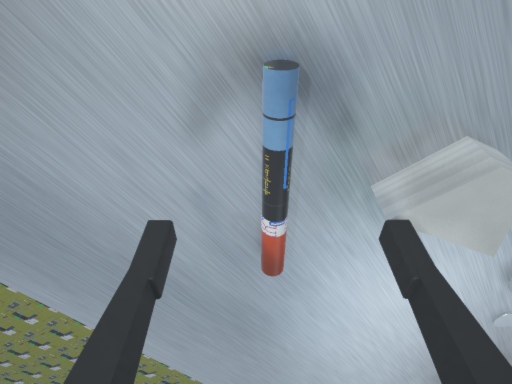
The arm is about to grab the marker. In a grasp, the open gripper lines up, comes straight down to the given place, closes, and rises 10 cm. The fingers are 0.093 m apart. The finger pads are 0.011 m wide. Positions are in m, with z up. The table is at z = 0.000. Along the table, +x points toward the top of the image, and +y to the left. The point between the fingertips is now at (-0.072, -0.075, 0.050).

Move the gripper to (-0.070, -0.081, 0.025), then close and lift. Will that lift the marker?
No
